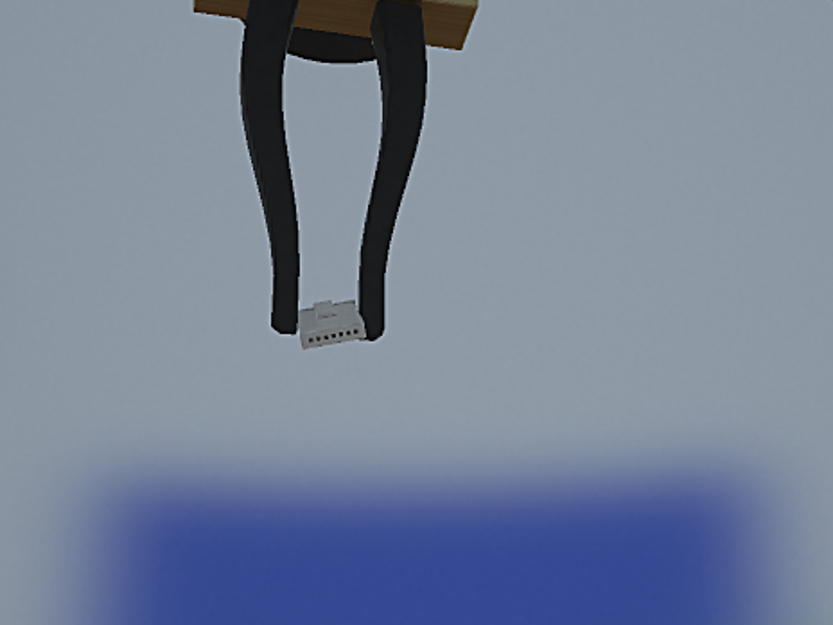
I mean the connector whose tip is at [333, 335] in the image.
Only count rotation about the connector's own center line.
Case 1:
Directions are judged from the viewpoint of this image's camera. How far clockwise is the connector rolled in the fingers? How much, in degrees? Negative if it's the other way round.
-16
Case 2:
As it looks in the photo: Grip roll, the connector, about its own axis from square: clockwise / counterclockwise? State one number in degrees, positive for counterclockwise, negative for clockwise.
+16
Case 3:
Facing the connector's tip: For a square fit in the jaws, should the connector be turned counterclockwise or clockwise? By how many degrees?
Clockwise, 16 deg
